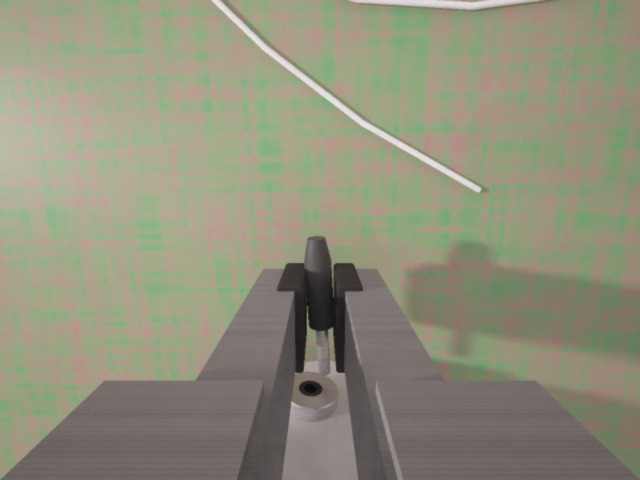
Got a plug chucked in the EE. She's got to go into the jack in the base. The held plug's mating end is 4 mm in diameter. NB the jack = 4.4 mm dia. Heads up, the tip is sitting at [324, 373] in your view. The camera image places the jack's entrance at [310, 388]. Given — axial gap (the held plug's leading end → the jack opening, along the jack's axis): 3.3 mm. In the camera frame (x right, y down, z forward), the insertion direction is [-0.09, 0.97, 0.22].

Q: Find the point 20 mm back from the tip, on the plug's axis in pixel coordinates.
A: [321, 318]
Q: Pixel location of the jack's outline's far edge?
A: [311, 383]
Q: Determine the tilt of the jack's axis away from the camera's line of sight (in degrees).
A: 53
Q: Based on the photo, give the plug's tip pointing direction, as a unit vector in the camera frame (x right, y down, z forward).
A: [0.06, 0.97, 0.24]
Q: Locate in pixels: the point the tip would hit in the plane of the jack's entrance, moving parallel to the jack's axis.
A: [323, 381]
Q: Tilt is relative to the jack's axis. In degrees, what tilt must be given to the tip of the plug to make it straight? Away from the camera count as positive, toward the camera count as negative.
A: -2°
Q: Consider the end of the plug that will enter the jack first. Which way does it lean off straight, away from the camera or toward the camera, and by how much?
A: Away from the camera, 2°
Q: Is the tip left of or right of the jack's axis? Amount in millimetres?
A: 4.1 mm right
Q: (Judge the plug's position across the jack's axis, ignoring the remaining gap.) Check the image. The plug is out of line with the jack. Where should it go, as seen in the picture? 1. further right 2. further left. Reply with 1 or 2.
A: 2
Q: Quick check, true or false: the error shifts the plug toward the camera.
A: False
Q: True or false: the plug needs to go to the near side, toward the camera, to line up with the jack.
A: True
